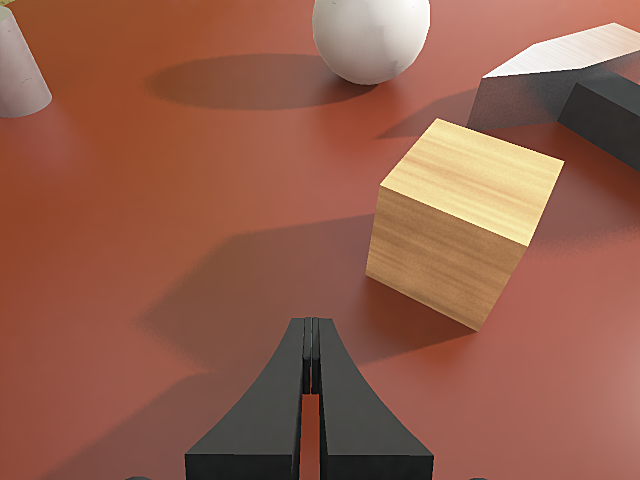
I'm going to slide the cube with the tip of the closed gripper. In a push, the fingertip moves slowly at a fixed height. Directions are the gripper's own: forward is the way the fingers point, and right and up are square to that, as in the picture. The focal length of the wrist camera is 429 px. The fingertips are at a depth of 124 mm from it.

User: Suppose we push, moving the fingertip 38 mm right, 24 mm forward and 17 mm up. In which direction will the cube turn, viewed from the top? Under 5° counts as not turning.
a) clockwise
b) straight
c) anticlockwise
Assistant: b

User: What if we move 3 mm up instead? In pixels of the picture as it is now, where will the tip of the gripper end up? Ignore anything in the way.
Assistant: (311, 321)

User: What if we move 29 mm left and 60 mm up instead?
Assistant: (200, 116)

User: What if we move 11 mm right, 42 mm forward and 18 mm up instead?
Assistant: (342, 242)

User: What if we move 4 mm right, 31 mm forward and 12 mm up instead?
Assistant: (323, 263)
